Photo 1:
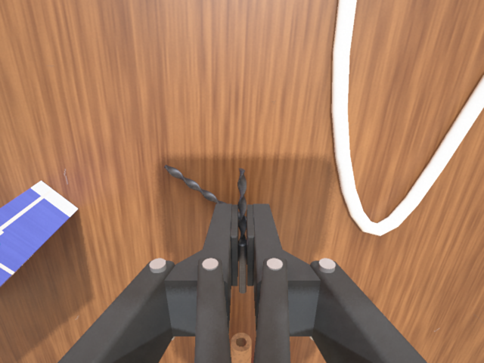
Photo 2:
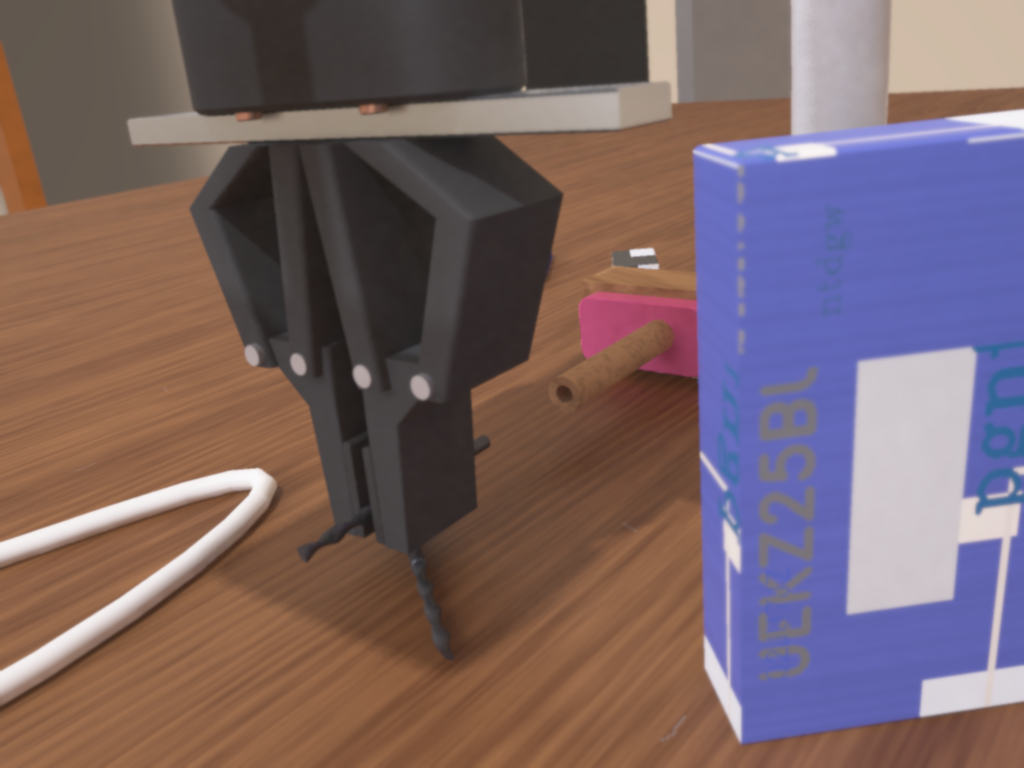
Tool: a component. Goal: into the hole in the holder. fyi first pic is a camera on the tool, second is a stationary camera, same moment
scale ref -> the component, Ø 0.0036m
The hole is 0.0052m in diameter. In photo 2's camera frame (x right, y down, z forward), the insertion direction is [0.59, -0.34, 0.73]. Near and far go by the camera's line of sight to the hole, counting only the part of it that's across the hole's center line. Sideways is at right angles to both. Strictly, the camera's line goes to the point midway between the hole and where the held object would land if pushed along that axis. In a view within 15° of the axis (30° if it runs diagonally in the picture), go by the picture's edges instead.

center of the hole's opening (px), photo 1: (241, 341)
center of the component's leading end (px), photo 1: (242, 291)
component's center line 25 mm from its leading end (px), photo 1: (242, 246)
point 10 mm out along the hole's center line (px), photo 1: (241, 327)
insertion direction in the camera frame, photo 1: [0.00, 0.91, 0.42]
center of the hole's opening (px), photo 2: (564, 394)
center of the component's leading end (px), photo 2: (485, 441)
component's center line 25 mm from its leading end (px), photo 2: (418, 483)
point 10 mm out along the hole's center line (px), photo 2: (543, 407)
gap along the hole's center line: 3.38 cm
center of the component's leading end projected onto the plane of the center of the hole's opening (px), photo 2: (561, 393)
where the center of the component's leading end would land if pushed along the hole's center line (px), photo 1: (242, 341)
